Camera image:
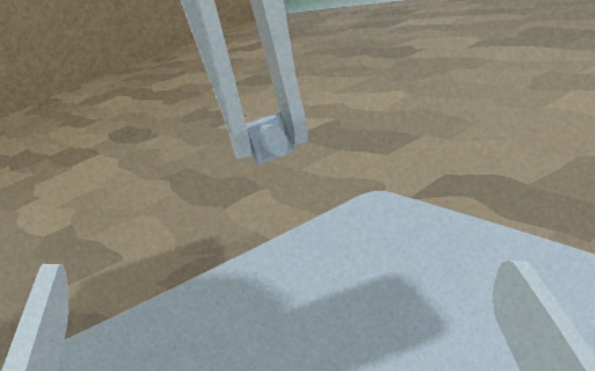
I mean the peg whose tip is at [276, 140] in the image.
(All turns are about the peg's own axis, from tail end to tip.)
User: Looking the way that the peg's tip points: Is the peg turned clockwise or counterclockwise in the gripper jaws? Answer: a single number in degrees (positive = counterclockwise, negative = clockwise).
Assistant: -7
